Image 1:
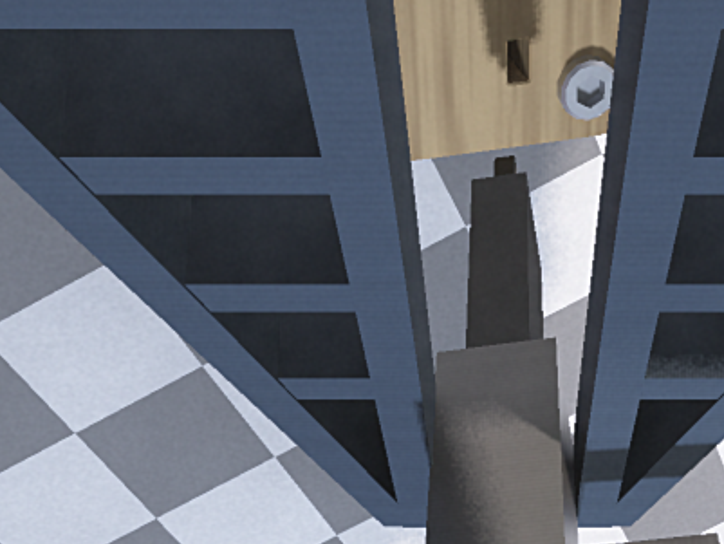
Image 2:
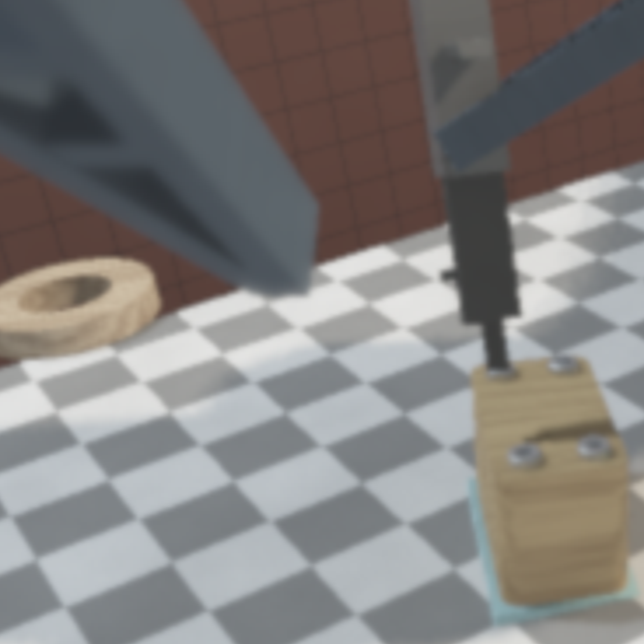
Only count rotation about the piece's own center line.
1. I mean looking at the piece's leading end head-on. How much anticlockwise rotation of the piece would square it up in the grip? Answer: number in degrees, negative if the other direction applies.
9

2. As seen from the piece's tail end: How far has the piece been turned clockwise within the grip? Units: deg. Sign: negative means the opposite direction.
-9

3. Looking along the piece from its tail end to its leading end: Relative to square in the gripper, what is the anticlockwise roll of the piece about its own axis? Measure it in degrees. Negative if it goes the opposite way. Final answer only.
9

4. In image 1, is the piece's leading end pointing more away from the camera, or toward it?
away
